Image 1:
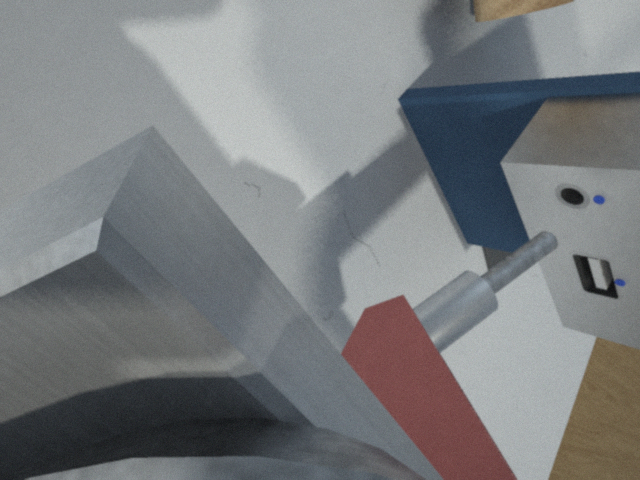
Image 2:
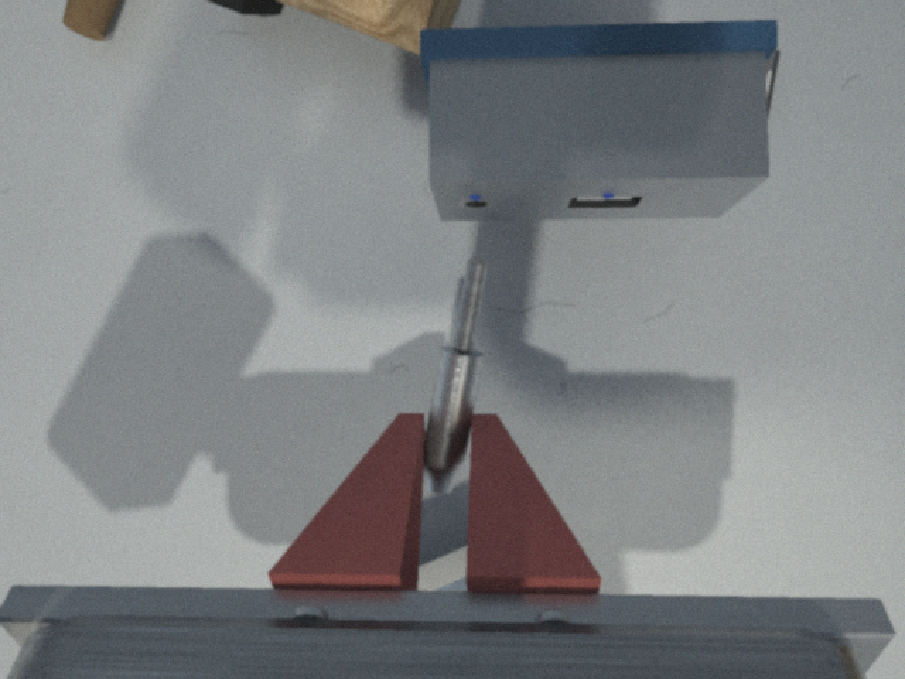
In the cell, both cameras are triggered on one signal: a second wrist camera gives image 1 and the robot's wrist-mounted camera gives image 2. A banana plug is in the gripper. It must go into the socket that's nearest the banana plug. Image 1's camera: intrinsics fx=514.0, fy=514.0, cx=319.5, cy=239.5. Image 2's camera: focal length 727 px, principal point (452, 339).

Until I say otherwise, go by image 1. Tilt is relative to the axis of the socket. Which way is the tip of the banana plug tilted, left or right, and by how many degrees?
Right, 17 degrees
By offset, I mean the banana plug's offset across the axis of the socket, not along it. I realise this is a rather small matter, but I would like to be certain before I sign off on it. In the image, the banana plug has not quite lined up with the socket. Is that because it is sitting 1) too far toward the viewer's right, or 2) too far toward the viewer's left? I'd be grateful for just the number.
1
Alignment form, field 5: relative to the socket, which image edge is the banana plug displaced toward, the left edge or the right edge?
Right edge
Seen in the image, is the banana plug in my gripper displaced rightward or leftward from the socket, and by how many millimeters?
Rightward, 0.8 mm
